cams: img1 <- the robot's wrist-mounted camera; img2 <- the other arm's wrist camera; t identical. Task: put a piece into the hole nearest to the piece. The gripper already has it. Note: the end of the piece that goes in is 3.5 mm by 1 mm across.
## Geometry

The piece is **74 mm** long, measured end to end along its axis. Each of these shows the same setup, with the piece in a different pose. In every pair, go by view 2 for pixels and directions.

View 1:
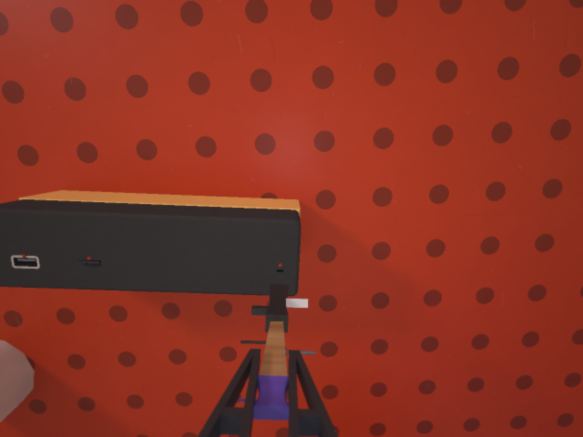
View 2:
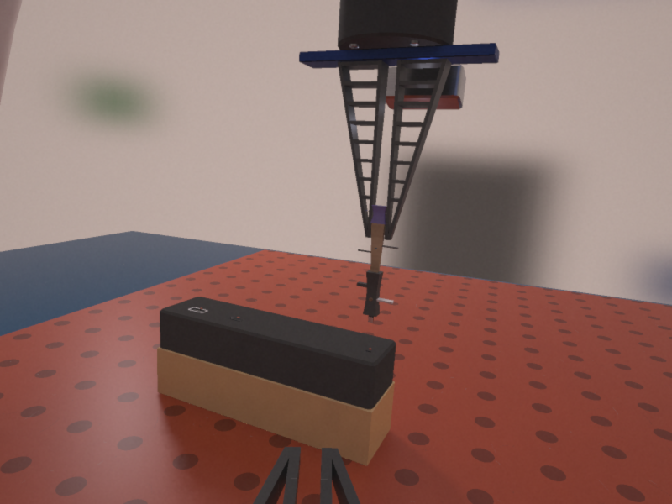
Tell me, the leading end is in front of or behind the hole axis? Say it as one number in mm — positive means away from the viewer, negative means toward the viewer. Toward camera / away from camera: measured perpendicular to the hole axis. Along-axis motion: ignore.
0.0
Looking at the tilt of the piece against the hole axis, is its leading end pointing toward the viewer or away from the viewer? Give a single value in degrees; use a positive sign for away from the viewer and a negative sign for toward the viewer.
0
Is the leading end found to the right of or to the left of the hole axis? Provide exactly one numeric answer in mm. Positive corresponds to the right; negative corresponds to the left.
0.0
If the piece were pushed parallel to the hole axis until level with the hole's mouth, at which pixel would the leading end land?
(368, 351)
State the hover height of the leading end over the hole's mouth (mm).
19.8 mm

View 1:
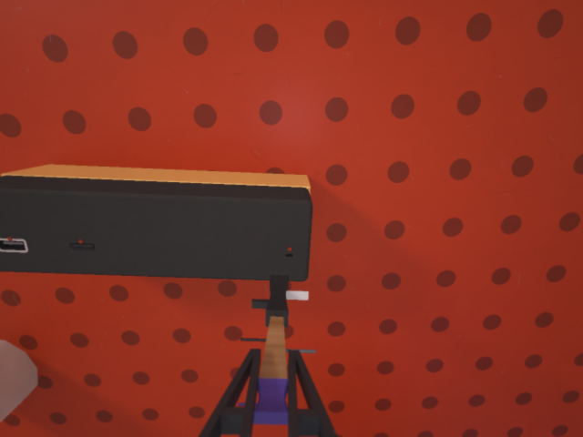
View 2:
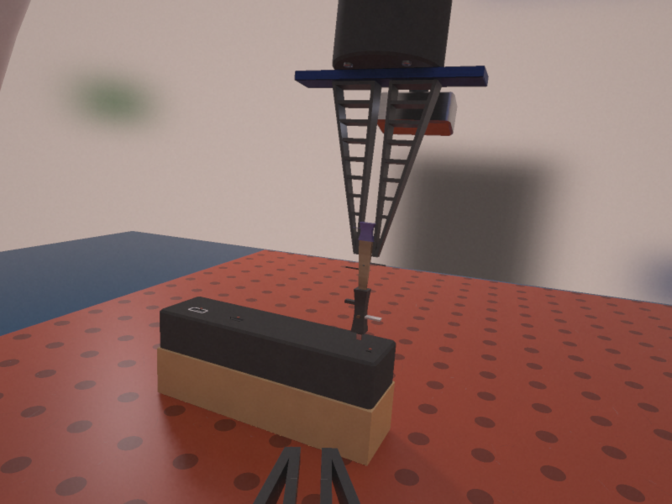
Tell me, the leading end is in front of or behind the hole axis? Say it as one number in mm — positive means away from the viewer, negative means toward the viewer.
-5.2
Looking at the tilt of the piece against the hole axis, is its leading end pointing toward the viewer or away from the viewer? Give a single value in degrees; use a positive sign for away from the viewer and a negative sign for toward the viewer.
0
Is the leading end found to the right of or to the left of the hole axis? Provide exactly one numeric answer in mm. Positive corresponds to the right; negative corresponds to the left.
-6.7
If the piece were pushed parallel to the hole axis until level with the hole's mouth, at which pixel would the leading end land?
(357, 353)
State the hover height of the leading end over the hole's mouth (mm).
9.5 mm

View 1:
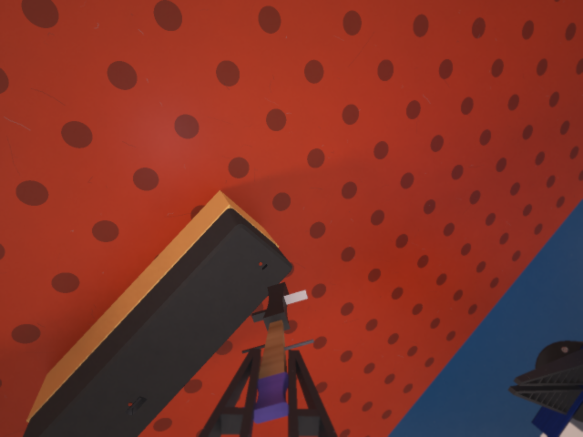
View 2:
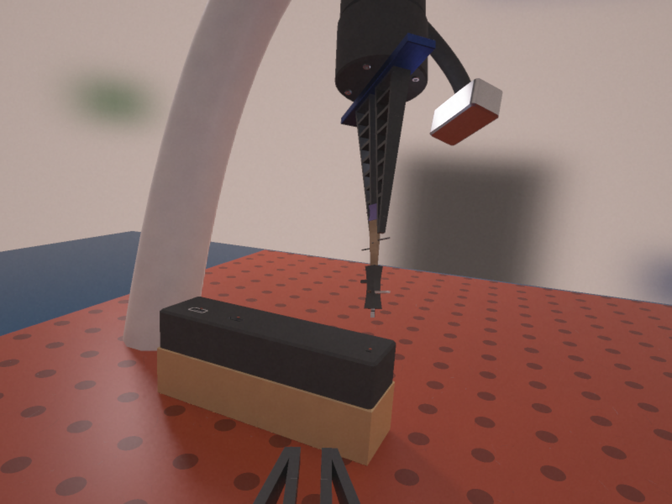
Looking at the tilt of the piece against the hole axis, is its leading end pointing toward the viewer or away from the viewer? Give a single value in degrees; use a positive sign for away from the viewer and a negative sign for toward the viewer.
-22
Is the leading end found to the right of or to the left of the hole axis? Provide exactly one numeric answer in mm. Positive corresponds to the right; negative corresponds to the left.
1.0
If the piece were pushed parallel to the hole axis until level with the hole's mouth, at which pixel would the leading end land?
(369, 351)
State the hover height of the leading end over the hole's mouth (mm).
23.0 mm
